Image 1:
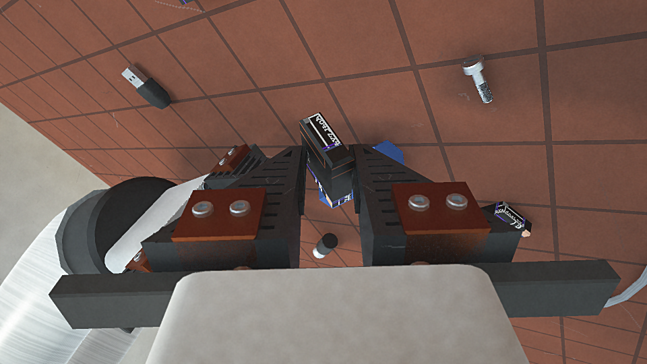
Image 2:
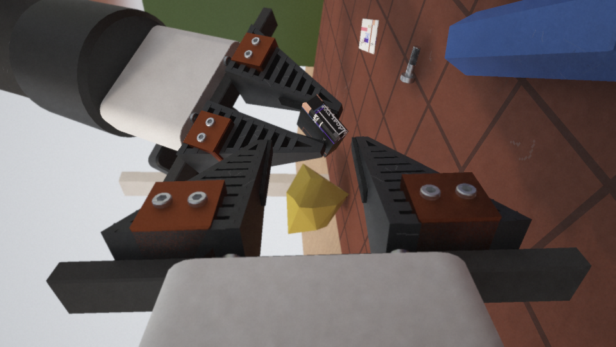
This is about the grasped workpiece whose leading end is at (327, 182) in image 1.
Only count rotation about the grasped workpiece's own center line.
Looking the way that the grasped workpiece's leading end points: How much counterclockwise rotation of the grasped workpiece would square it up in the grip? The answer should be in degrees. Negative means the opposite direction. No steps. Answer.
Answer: -27
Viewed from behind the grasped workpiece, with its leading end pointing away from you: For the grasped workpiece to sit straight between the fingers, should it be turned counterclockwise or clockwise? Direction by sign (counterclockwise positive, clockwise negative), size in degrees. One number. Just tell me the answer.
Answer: -27
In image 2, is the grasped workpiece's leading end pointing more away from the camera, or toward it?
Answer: Toward
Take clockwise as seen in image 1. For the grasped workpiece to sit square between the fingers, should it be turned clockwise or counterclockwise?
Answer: Clockwise
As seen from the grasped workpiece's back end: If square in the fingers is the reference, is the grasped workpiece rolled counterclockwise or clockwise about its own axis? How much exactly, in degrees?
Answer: Counterclockwise, 27°
